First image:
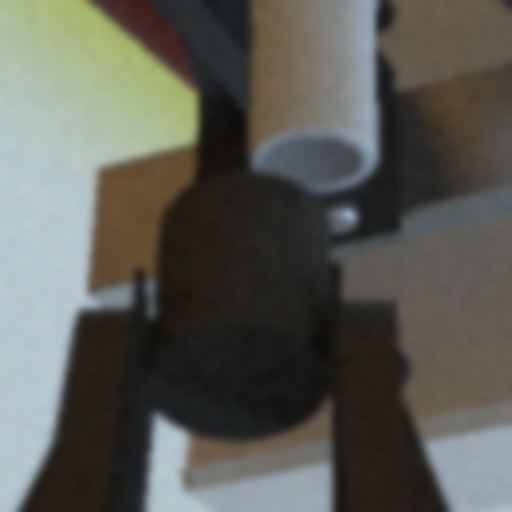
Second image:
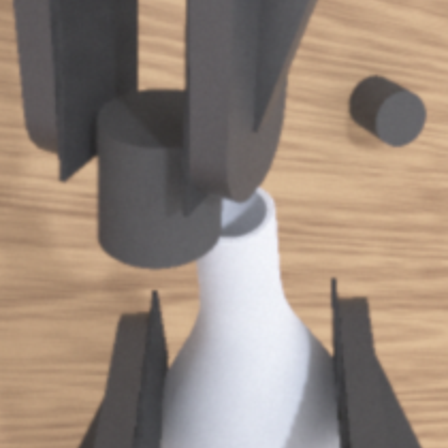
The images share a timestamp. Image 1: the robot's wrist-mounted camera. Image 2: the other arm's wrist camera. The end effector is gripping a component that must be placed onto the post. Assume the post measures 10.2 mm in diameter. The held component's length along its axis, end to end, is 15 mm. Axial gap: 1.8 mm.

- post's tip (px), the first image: (313, 161)
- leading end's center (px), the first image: (245, 227)
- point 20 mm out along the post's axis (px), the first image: (311, 409)
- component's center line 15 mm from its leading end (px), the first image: (239, 383)
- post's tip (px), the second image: (232, 211)
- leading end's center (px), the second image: (159, 233)
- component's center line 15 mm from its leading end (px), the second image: (162, 117)
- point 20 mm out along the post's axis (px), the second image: (220, 81)
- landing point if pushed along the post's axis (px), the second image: (161, 243)
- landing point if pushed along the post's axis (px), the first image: (246, 208)
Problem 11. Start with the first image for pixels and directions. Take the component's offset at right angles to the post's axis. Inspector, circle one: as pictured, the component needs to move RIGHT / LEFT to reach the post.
Right
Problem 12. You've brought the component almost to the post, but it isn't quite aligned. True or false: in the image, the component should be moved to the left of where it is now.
False
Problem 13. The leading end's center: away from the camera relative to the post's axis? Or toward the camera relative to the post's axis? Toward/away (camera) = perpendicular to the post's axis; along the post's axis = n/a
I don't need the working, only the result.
away
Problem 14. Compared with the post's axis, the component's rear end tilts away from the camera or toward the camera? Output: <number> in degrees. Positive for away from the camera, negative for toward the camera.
-14
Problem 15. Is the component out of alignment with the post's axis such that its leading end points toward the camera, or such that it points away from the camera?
away
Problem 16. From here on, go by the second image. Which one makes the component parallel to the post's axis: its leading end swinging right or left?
right
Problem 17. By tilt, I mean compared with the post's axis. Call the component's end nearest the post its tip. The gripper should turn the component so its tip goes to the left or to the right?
So the tip goes to the right.
